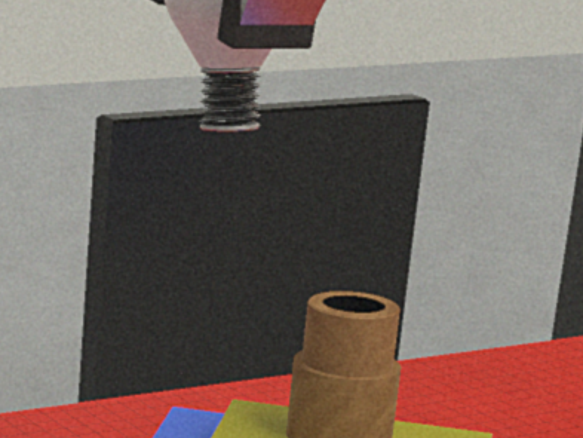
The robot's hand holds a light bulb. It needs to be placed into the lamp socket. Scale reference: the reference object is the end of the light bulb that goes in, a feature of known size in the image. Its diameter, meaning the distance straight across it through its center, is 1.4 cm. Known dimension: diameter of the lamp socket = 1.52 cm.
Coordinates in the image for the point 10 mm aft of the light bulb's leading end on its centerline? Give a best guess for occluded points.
(230, 84)

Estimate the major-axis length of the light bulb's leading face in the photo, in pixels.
59 px

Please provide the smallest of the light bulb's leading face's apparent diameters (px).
6 px

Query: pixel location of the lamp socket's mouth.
(353, 304)

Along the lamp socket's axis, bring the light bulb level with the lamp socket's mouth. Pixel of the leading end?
(213, 314)

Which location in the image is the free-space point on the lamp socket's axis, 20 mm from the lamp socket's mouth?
(363, 223)

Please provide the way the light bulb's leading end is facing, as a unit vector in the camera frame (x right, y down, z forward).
[0.02, 0.96, 0.26]

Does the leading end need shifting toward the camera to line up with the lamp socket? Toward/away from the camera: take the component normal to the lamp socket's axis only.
No

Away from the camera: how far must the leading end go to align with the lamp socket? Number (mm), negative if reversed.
+18.8

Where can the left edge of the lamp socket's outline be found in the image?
(322, 301)

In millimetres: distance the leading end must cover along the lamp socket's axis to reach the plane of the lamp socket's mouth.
44.2 mm

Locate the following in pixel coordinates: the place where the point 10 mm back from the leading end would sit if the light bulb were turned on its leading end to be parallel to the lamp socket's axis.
(233, 84)

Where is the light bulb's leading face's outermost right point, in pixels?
(259, 128)

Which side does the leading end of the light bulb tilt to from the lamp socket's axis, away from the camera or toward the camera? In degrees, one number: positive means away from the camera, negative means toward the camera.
-6

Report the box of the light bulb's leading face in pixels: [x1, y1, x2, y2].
[200, 125, 259, 131]

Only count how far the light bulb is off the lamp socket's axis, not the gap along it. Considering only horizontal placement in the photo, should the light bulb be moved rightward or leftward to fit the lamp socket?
It should be moved rightward.

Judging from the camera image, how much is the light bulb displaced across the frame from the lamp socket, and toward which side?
32.9 mm toward the left

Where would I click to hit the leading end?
(229, 128)
